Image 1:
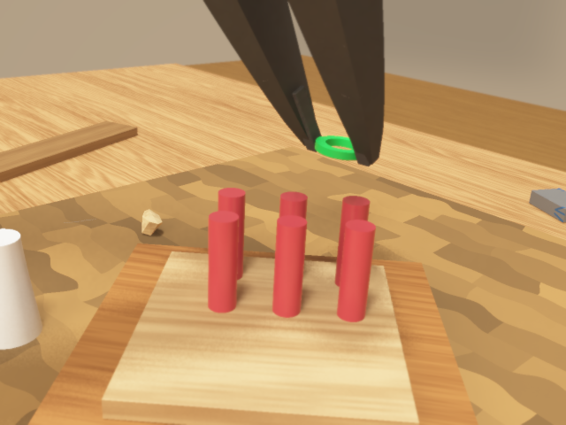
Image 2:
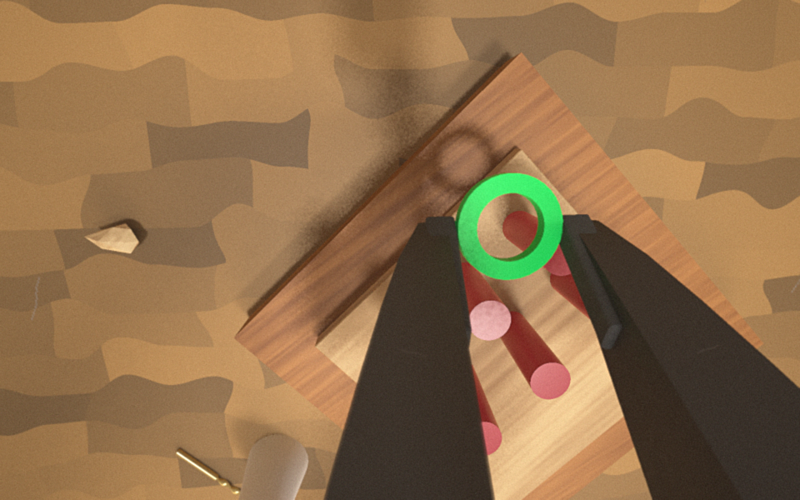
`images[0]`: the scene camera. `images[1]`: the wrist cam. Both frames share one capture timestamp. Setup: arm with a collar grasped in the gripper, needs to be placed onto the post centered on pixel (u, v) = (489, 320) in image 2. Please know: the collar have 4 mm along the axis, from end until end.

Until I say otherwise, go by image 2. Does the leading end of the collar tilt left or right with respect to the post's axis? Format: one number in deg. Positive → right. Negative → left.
-3
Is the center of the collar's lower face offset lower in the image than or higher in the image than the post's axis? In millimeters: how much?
32 mm higher
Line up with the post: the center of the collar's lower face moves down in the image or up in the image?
Down
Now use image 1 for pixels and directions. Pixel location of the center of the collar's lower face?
(341, 151)
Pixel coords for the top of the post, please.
(293, 196)
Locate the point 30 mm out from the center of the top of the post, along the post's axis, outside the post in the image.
(298, 133)
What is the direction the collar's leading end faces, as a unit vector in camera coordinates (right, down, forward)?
[-0.12, 0.91, 0.40]
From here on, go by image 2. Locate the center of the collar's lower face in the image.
(505, 225)
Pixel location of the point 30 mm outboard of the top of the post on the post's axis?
(520, 370)
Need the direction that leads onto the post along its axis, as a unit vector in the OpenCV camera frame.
[-0.04, -0.24, 0.97]
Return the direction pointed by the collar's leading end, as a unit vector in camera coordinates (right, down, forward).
[-0.10, -0.20, 0.97]
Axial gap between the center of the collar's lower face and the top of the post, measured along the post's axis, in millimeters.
16 mm
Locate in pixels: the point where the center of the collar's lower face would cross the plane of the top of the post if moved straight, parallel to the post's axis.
(490, 215)
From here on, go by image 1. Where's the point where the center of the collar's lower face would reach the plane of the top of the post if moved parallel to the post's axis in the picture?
(338, 182)
